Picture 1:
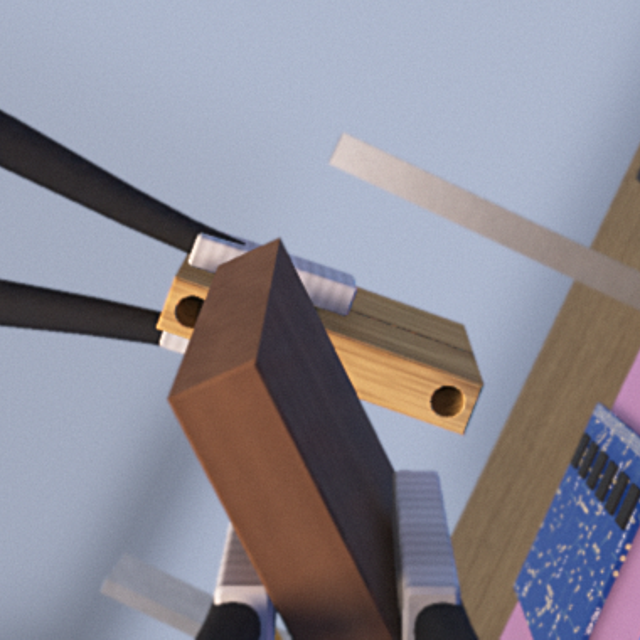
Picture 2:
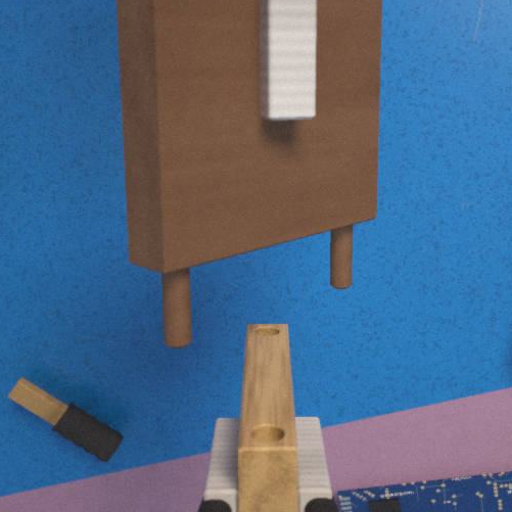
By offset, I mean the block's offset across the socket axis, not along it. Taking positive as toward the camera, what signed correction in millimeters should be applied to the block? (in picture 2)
+2.6 mm

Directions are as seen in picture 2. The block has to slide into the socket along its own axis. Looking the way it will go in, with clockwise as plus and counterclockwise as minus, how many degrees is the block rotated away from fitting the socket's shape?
+45°

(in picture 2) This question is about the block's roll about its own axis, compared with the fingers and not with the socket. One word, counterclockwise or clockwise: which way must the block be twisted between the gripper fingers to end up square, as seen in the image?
clockwise
